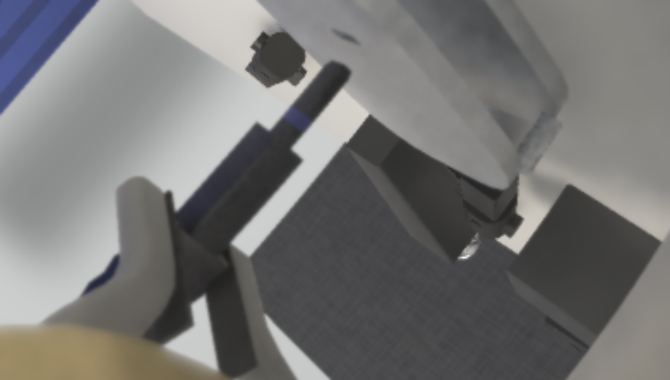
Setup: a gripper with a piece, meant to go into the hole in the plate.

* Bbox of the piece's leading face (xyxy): [331, 59, 353, 72]
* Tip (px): [341, 65]
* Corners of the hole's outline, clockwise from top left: [329, 27], [353, 36], [362, 46], [338, 37]
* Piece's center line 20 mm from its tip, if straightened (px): [265, 160]

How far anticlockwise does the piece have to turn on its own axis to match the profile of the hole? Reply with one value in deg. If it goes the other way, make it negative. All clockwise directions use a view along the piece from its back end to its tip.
-12.9

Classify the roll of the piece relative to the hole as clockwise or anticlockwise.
Anticlockwise
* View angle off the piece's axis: 81.3 degrees

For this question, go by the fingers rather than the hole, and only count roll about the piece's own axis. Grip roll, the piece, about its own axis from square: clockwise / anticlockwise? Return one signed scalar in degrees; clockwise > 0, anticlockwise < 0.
-12.9
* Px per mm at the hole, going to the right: 5.8

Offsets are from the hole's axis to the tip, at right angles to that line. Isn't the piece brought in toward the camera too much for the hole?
Yes
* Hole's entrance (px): [345, 36]

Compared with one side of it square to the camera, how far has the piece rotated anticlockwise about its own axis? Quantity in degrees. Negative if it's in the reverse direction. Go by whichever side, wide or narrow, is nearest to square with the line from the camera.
-22.2

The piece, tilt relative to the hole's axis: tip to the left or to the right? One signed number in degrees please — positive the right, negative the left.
+1.3
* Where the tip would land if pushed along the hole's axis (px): [360, 41]
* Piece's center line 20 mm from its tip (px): [263, 159]
